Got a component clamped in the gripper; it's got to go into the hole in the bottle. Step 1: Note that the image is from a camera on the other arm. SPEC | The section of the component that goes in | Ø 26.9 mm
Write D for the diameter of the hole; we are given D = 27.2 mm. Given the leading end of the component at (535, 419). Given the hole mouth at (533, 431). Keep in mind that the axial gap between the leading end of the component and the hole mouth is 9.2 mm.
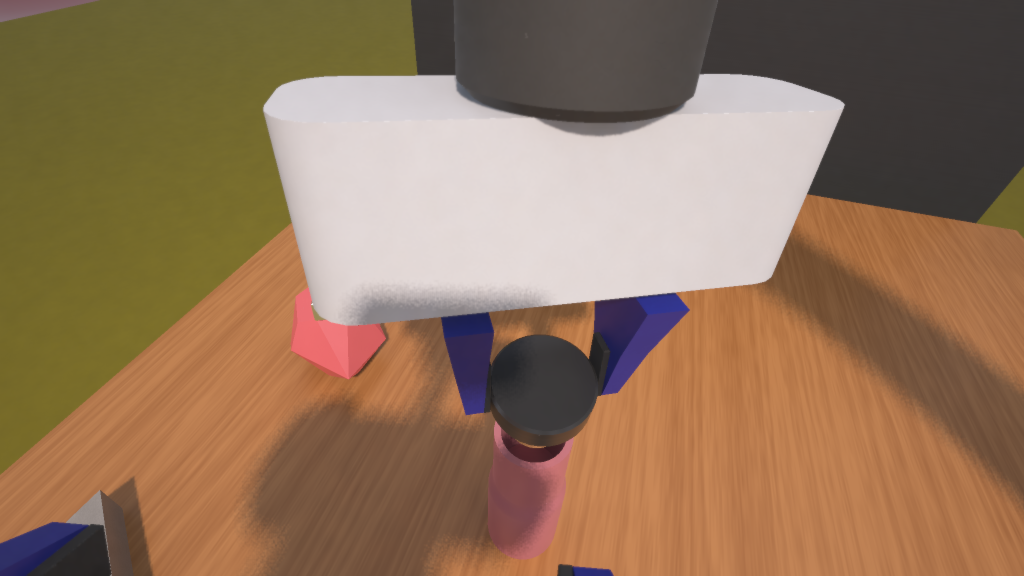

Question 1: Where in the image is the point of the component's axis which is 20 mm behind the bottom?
(539, 397)

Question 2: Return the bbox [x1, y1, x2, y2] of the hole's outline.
[500, 403, 566, 462]

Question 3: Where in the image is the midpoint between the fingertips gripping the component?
(540, 394)

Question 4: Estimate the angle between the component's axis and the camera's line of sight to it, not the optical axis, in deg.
22.8°

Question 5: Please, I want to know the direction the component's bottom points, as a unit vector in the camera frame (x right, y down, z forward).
[-0.04, 0.61, 0.79]

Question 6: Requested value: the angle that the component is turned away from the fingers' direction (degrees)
17.0°

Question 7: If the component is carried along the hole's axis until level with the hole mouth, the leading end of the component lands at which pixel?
(533, 431)

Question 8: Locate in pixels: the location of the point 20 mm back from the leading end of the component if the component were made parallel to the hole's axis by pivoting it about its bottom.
(539, 389)

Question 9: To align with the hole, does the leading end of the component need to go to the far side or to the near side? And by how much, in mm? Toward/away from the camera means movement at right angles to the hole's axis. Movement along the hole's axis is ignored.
0.0 mm

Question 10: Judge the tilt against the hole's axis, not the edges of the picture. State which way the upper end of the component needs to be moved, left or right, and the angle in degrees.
Left, 1.6 degrees

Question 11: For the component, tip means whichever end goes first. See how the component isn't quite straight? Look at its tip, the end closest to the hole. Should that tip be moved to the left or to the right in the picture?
Right

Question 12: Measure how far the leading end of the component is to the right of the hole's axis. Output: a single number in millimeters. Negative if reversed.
0.0

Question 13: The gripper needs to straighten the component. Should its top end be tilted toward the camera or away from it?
away

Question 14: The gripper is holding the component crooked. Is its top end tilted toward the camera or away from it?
toward
